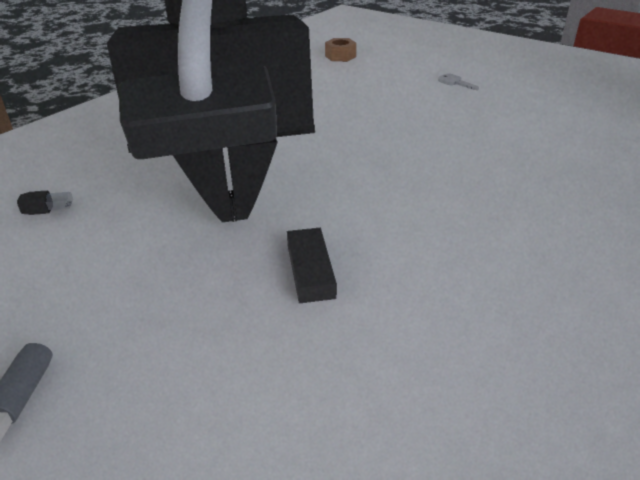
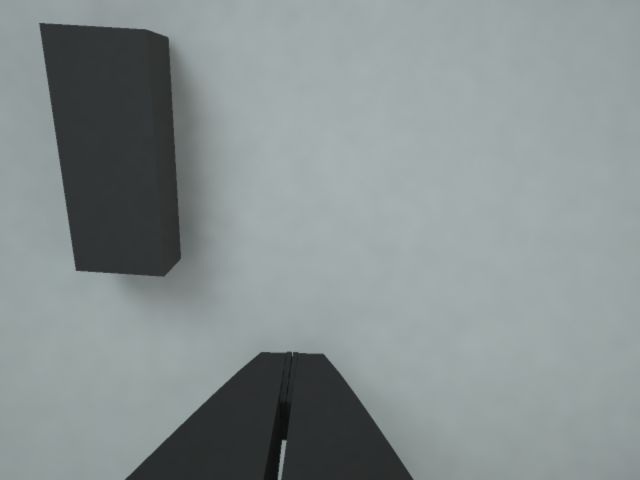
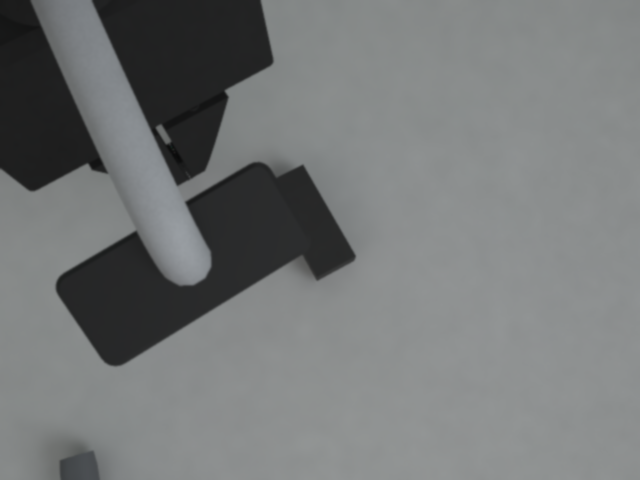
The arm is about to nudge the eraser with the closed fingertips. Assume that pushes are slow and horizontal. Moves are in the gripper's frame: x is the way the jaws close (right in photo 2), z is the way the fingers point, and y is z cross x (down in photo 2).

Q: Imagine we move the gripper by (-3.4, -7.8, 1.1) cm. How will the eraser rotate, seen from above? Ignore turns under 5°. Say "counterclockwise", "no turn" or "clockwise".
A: counterclockwise
